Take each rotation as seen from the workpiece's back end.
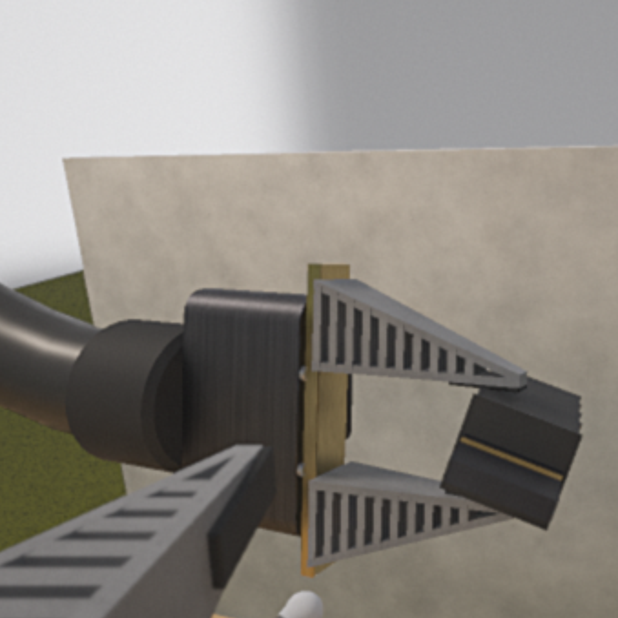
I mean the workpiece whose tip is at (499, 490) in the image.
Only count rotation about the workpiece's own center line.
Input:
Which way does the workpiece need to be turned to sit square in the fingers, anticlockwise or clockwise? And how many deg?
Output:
17.3 deg clockwise

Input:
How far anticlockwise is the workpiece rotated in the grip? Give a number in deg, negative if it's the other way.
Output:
17.3
